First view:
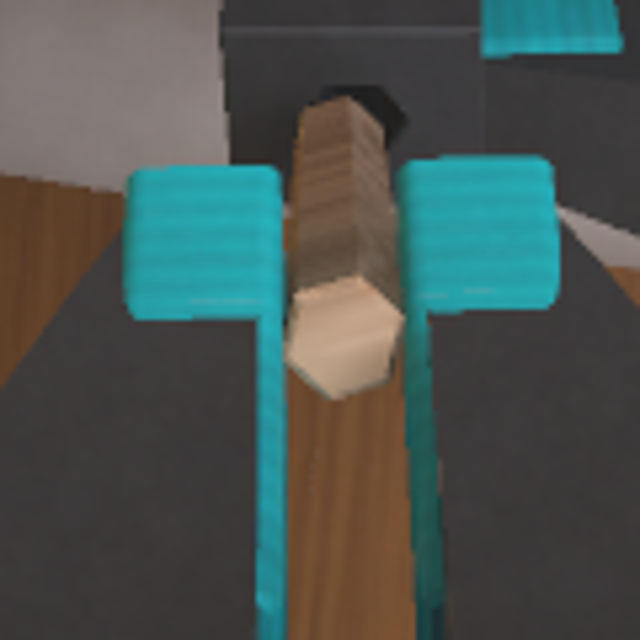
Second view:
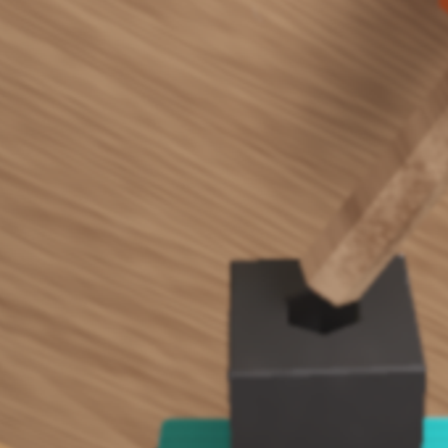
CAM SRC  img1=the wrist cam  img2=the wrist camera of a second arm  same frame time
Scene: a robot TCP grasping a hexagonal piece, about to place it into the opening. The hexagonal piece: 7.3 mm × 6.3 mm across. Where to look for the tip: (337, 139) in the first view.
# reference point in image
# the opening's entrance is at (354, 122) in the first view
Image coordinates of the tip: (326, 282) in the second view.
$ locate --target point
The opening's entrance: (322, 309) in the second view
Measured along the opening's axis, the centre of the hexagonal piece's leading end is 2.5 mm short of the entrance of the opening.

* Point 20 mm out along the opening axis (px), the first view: (345, 307)
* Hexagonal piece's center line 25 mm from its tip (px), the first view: (339, 202)
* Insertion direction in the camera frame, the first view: [0.03, -0.61, 0.80]
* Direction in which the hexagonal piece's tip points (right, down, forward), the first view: [-0.01, -0.08, 1.00]
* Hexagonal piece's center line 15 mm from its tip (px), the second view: (410, 178)
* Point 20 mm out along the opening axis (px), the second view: (321, 136)
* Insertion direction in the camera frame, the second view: [0.00, 0.84, 0.54]
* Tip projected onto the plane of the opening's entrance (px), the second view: (326, 302)
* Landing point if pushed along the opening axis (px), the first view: (339, 117)
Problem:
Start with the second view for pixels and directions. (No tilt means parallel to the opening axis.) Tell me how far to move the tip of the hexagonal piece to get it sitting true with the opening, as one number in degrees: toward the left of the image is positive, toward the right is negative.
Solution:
-33°
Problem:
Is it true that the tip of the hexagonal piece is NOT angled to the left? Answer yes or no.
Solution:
no
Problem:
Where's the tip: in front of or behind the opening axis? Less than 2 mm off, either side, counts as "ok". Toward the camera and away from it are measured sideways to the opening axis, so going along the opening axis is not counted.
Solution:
ok
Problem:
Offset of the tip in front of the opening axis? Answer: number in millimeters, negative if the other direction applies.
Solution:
-1.2
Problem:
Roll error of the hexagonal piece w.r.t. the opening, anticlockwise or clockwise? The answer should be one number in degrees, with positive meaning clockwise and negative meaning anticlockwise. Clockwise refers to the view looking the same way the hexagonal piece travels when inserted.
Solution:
-15
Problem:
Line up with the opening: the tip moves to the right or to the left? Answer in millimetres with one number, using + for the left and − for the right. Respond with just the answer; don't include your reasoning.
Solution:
+0.4
